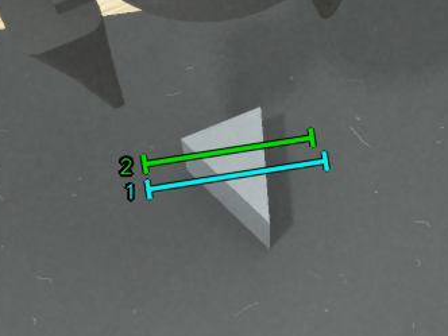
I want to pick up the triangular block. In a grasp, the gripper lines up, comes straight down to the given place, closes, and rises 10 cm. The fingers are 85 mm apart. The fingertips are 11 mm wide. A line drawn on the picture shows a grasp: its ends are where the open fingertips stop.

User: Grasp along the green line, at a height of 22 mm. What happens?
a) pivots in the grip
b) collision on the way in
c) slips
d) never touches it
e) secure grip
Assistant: e
